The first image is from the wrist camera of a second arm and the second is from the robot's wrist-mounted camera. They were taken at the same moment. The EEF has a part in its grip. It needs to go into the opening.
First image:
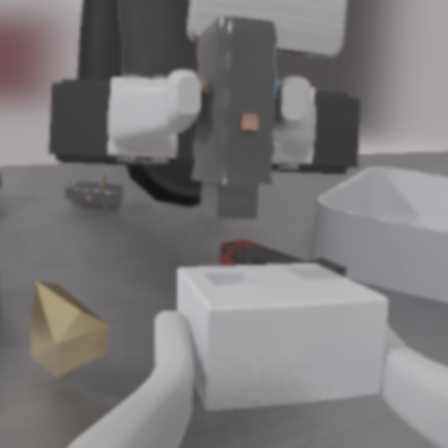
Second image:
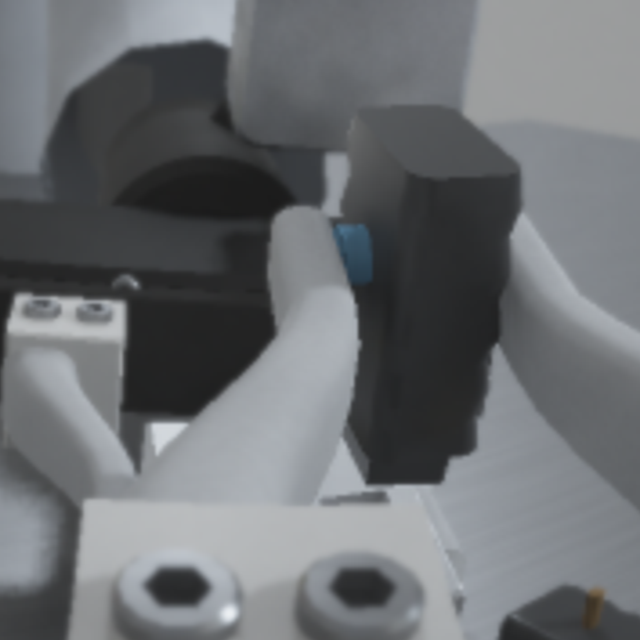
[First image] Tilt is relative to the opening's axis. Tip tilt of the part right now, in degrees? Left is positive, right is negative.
+2°
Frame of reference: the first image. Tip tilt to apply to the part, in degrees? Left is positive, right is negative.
-2°
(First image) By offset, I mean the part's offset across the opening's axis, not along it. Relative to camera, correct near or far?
Near
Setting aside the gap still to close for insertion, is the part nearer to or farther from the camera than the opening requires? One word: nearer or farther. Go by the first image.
farther
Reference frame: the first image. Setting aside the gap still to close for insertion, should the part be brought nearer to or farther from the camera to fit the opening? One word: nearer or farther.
nearer
